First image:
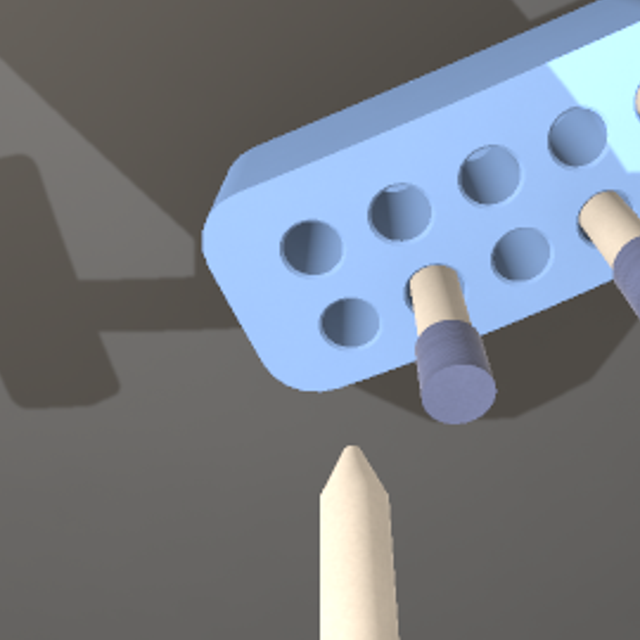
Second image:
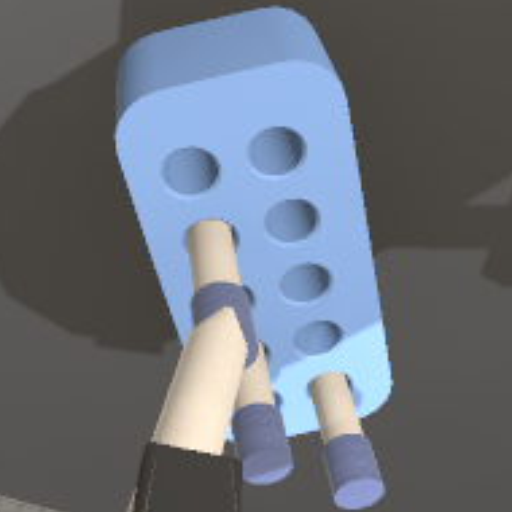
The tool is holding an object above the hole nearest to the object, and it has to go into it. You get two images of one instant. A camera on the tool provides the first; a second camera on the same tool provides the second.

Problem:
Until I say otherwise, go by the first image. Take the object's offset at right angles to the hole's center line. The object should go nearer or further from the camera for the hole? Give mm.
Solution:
Further, 3 mm.
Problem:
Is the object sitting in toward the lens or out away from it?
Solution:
in
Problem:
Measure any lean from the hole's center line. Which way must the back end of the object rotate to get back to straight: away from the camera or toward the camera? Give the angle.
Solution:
Toward the camera, 17°
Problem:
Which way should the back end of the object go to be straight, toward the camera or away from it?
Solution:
Toward the camera, by 17°.
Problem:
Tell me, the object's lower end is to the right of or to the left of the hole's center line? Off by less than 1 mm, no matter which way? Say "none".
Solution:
none
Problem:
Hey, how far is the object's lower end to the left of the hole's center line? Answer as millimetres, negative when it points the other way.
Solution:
0
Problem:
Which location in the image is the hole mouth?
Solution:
[351, 325]
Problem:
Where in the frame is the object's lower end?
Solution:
[352, 450]
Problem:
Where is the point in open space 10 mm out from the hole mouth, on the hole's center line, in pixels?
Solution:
[351, 351]
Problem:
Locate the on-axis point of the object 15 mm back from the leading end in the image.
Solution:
[355, 534]
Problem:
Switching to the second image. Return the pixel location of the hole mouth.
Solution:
[190, 174]
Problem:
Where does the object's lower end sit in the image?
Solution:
[227, 312]
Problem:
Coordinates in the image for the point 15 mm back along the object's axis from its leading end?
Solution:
[209, 370]
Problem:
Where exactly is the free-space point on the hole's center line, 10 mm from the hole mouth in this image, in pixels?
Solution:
[193, 200]
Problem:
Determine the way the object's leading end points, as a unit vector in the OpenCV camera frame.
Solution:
[0.11, -0.40, 0.91]
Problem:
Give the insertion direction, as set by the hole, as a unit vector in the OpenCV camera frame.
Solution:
[-0.18, -0.43, 0.88]
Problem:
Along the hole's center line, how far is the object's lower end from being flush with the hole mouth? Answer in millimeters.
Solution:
44 mm
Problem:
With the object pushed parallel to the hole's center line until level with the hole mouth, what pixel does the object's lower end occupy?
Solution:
[205, 176]
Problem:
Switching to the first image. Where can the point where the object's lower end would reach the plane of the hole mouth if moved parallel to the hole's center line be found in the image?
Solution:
[351, 311]
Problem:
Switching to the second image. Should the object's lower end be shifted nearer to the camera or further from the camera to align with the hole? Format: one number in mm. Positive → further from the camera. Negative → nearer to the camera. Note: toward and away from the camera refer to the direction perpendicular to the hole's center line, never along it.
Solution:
-1
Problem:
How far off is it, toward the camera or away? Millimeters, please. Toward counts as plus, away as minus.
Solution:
-1 mm
